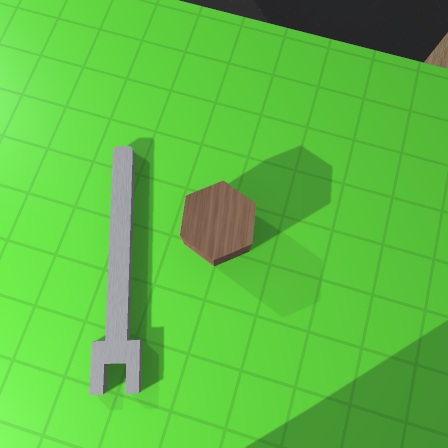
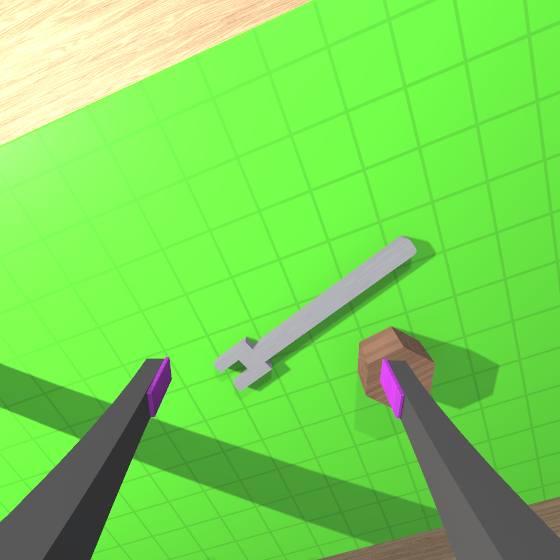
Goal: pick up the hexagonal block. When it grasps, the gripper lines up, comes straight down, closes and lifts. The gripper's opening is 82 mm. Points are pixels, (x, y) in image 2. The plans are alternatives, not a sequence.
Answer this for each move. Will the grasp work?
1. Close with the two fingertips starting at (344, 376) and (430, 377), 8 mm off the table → Yes
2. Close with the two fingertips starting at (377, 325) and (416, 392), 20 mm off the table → Yes
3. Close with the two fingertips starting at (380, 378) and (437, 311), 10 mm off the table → No
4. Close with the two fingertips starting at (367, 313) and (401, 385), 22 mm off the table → No
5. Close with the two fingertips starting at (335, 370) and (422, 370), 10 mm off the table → Yes
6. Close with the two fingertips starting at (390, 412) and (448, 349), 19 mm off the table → No
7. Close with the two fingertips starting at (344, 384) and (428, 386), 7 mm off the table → No
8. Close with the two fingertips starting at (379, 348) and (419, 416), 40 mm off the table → No
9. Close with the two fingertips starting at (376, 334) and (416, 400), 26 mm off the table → Yes
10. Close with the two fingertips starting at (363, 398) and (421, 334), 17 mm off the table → Yes
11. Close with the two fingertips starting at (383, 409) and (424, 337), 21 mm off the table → Yes
